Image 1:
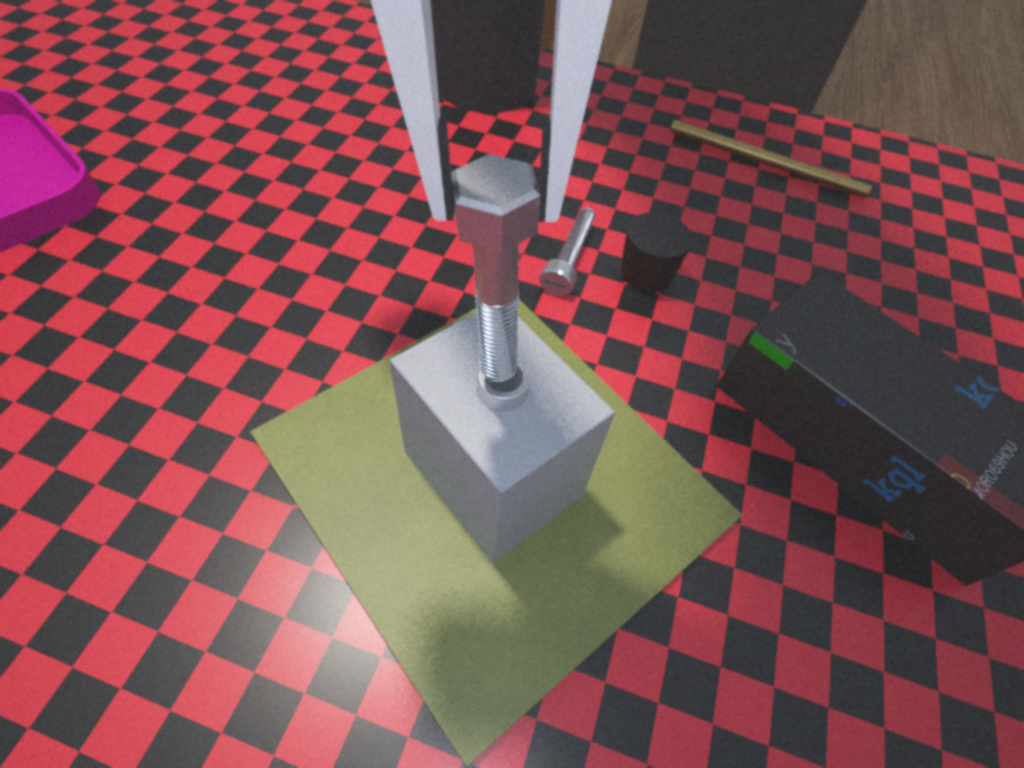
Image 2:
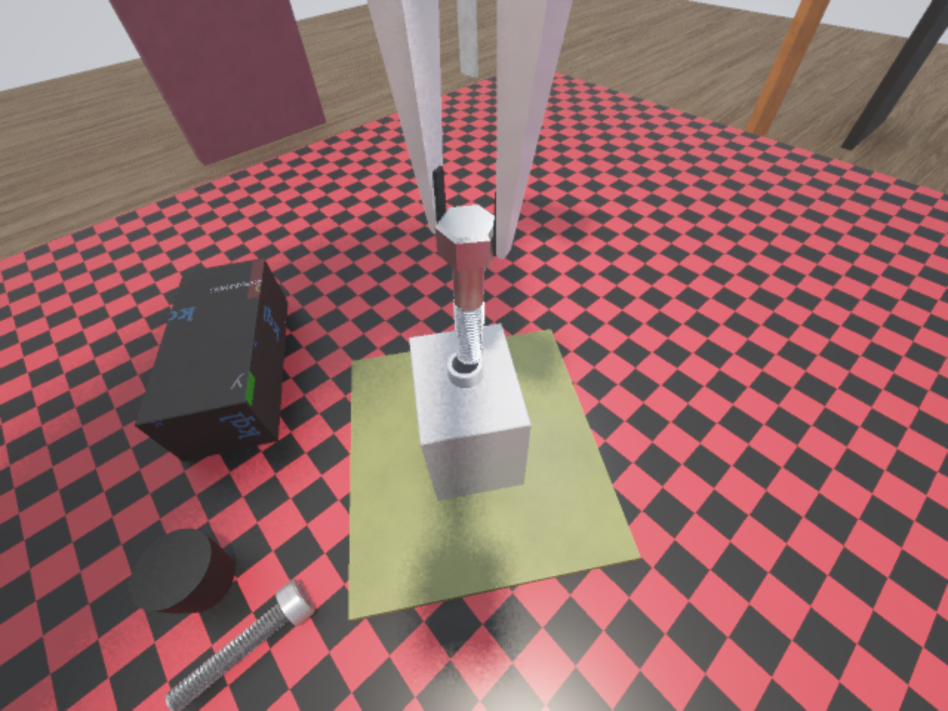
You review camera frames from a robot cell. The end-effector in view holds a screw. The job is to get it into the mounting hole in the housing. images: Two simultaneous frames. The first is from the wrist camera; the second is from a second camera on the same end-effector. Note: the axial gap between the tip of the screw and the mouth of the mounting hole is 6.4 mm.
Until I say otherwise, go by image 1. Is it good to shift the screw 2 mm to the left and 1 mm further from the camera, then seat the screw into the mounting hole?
Not yet. That move goes the wrong way. Tilt the screw's rear end 3 degrees to the right, pivoting on its lower end. Shift the screw 2 mm to the right and 1 mm further from the camera. Then guide it straight in.
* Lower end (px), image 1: (498, 367)
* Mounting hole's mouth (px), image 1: (503, 376)
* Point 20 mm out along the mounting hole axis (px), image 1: (507, 338)
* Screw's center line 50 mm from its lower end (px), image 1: (496, 248)
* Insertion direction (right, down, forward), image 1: [-0.07, 0.57, 0.82]
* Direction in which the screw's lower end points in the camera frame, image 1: [-0.01, 0.57, 0.82]
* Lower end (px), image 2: (469, 354)
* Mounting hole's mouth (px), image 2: (465, 363)
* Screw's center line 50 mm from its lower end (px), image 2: (468, 270)
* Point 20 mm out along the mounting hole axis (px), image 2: (462, 334)
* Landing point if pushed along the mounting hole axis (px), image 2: (470, 363)
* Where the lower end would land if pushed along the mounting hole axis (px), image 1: (497, 379)
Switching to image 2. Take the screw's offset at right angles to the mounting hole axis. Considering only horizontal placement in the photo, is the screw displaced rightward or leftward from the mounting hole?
It's displaced rightward.
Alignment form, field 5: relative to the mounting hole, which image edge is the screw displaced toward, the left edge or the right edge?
Right edge
